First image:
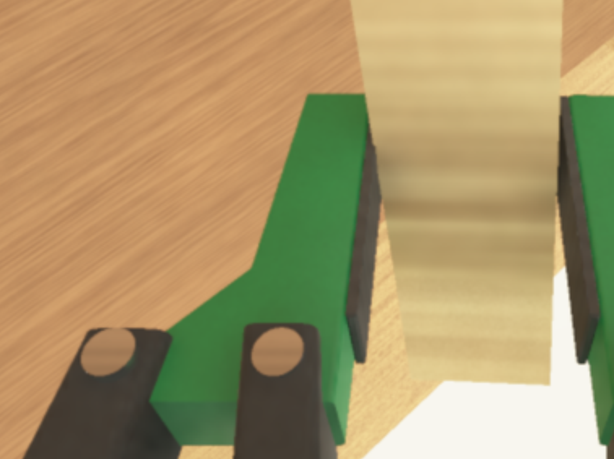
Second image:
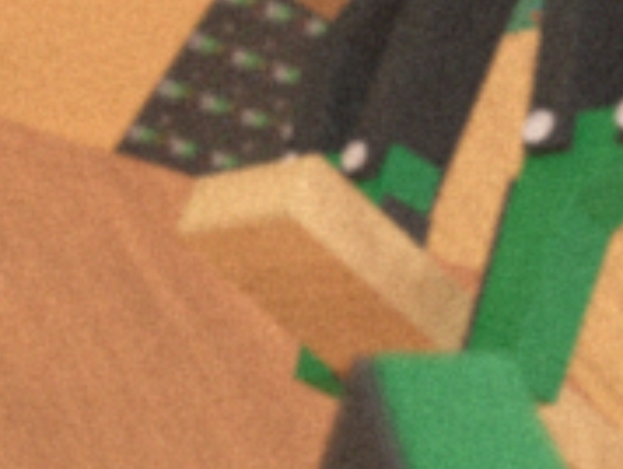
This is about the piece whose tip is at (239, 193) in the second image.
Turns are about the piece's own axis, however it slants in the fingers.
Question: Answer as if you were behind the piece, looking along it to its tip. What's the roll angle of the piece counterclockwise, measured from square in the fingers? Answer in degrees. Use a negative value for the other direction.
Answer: -5

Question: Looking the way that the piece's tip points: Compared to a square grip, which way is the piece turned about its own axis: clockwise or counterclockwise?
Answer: clockwise

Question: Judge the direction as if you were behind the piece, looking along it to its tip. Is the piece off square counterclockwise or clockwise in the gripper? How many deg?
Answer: clockwise, 5°
